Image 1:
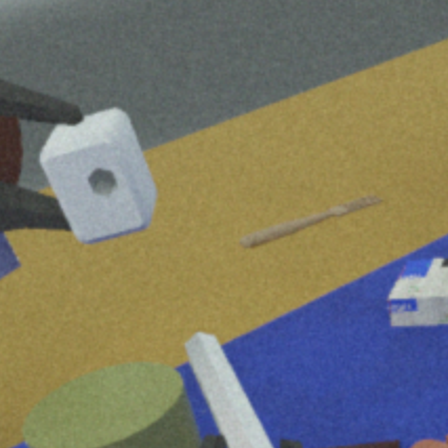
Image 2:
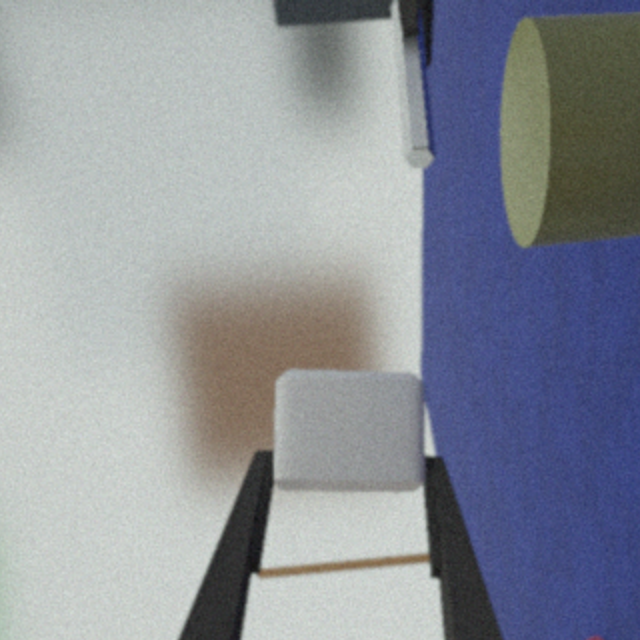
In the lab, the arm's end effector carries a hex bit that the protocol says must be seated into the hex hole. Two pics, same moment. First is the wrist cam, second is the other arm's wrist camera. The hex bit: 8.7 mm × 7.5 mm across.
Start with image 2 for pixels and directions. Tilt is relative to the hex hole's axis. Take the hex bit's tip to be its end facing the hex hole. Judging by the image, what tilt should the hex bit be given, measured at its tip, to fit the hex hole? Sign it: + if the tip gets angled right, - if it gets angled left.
-3°
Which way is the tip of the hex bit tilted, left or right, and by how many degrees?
Right, 3 degrees
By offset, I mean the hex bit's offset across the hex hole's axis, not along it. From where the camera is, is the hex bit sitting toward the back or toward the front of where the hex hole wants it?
back
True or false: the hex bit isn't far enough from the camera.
False
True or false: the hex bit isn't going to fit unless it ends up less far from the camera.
True
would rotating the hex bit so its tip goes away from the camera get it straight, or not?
yes
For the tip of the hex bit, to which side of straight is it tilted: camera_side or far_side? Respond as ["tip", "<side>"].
["tip", "camera_side"]
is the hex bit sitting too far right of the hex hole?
yes
